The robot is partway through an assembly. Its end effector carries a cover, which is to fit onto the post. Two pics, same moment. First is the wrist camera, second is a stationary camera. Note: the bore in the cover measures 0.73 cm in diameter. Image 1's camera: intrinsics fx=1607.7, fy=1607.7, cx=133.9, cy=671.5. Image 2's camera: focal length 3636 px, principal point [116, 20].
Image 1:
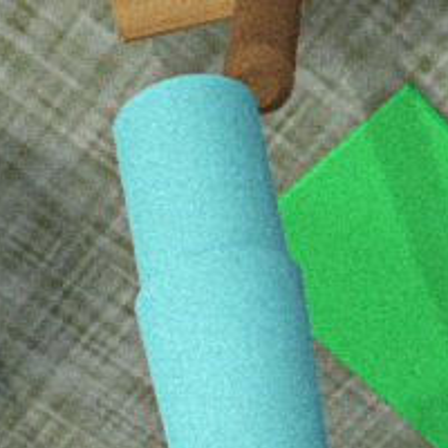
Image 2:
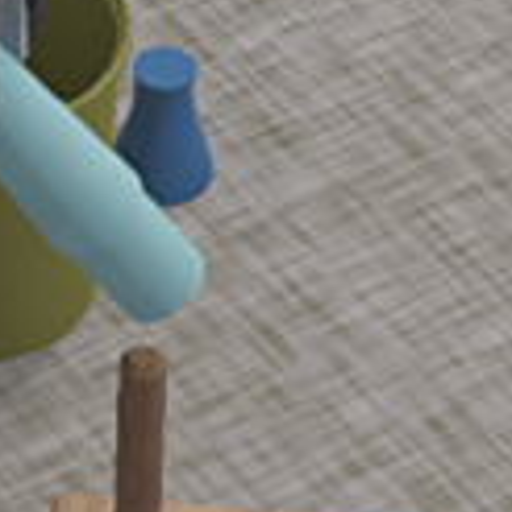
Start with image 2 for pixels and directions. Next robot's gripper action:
Swing the cover's rear end 33 degrees to the right and 6 degrees away from the viewer, pivoting on its leading end. Shift the cover 2.5 mm to the left and 5.7 mm toward the viewer. Then guide it straight on.
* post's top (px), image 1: [256, 86]
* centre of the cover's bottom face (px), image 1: [184, 118]
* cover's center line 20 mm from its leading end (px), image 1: [221, 309]
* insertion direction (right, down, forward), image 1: [0.11, -0.69, 0.71]
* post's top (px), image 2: [143, 355]
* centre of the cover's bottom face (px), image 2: [164, 285]
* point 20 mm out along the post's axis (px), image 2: [147, 255]
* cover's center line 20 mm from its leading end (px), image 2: [88, 204]
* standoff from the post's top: 8.7 mm
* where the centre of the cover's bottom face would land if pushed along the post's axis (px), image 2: [162, 328]
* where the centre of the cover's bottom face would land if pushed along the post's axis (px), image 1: [192, 78]
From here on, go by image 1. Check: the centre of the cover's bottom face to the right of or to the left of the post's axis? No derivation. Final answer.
left
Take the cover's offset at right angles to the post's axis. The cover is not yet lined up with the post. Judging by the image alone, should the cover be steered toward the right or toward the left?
Toward the right
